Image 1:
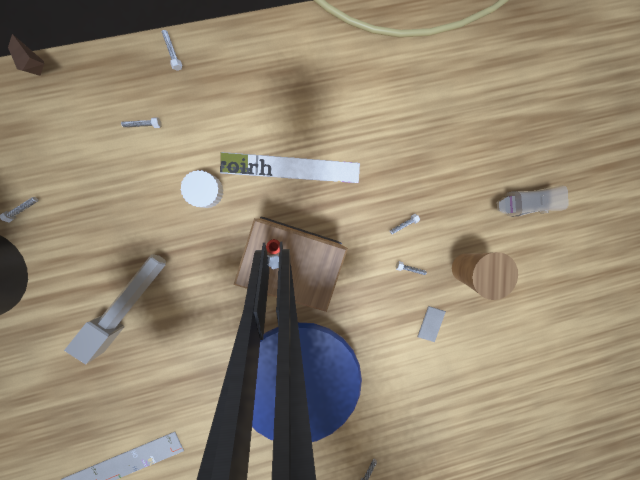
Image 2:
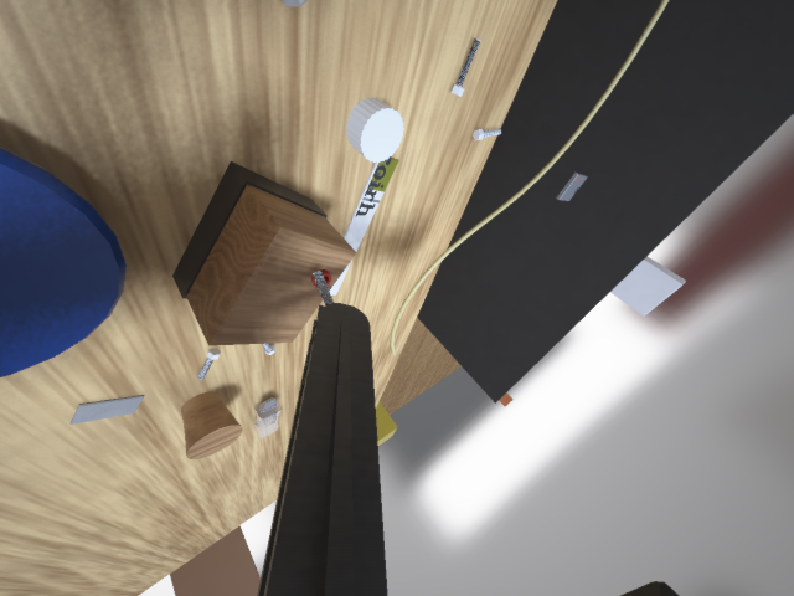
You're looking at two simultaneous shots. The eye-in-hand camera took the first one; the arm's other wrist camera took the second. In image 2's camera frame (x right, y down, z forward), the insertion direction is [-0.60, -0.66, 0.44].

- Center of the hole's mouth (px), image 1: (273, 246)
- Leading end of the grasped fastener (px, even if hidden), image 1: (263, 256)
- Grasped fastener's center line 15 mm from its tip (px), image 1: (270, 259)
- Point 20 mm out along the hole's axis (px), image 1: (269, 251)
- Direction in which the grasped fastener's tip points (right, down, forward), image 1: [-0.44, -0.06, 0.89]
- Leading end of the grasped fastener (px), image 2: (316, 273)
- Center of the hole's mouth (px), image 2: (323, 281)
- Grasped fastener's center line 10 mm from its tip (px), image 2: (325, 294)
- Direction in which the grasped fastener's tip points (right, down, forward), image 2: [-0.42, -0.89, 0.20]
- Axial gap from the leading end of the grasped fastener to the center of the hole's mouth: 0.8 mm
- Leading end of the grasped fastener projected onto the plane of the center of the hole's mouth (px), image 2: (315, 271)
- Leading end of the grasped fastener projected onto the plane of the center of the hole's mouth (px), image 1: (263, 256)
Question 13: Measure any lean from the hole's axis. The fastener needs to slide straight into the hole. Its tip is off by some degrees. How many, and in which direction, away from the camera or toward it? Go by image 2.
17 degrees, toward the camera.
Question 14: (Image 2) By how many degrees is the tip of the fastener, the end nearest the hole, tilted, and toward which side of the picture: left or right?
14° to the right
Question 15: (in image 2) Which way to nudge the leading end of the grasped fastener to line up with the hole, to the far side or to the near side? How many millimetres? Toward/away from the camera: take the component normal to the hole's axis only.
7.9 mm to the far side
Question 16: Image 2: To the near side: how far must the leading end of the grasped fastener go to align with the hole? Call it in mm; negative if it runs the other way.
-7.9
